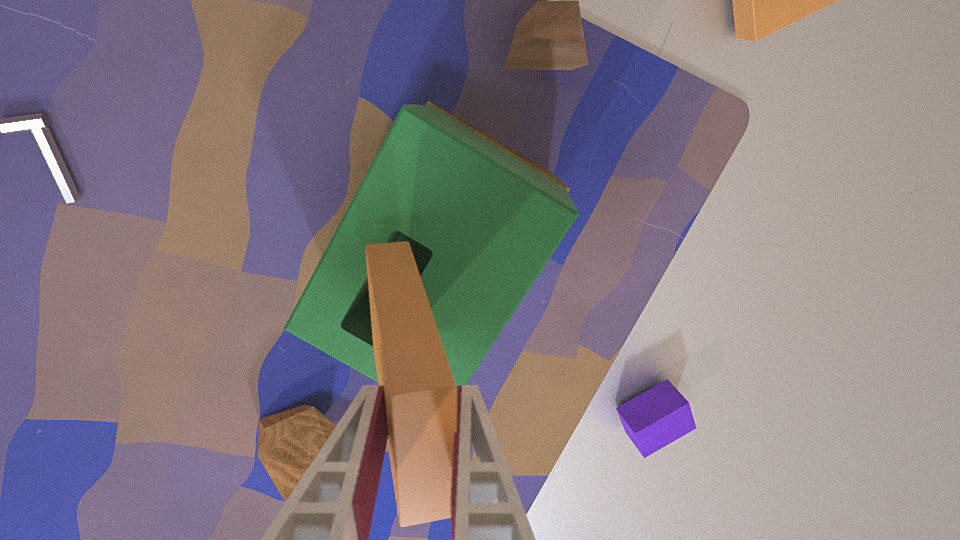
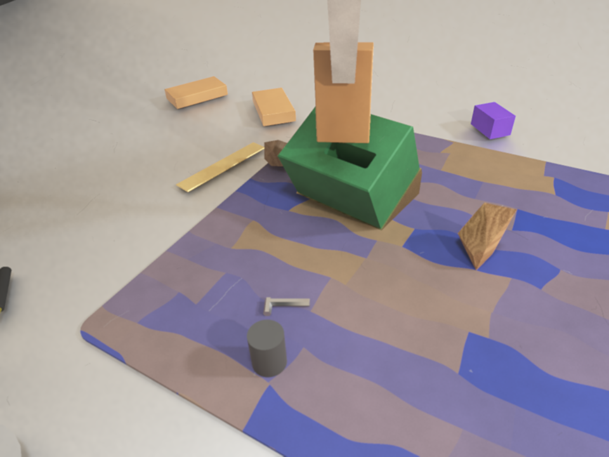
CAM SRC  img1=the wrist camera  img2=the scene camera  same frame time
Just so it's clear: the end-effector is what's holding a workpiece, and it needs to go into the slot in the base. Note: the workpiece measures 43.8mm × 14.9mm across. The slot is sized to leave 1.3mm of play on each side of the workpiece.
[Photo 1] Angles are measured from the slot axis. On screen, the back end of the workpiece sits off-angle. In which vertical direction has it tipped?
Down
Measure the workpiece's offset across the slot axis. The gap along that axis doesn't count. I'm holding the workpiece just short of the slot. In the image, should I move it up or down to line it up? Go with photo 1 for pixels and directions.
down
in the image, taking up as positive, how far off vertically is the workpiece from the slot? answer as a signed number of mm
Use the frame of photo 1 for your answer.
+2.1 mm
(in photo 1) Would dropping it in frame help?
Yes
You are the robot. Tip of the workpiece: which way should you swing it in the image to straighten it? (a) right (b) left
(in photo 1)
a
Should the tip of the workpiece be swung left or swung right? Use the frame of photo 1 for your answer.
It should be swung right.
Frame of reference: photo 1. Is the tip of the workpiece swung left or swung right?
It's swung left.
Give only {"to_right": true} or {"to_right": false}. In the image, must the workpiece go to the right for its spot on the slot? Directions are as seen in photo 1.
{"to_right": false}
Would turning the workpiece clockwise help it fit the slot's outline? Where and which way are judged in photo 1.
Yes.
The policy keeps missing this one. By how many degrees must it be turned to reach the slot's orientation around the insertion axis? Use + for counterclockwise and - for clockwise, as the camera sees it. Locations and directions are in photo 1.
-31°
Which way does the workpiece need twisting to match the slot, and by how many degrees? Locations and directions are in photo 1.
Clockwise, 31°
